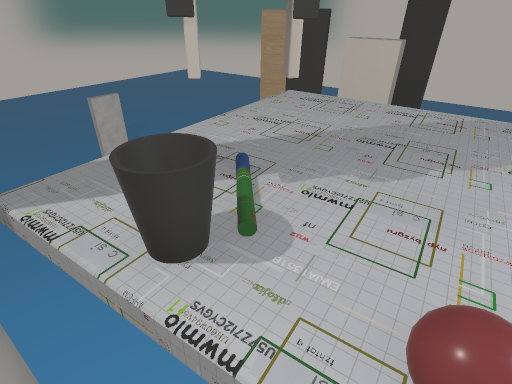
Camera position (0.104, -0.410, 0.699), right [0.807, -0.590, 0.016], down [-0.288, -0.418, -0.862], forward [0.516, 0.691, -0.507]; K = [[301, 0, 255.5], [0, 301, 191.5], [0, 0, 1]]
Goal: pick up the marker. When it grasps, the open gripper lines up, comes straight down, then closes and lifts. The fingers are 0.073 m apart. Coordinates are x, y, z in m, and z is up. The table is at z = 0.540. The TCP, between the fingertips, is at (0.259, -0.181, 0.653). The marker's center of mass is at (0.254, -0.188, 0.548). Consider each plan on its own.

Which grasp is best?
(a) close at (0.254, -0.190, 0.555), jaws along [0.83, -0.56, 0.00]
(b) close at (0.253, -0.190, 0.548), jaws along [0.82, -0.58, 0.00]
(b)

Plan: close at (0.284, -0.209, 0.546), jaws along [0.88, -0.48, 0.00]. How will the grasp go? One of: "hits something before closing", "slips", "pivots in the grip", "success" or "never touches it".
hits something before closing

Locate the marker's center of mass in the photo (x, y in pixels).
(244, 186)

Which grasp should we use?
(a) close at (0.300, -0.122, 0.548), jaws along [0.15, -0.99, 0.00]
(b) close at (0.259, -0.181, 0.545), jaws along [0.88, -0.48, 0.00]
(b)

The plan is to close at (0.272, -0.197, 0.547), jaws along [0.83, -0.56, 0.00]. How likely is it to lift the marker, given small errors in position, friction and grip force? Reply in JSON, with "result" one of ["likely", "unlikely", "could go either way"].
{"result": "likely"}
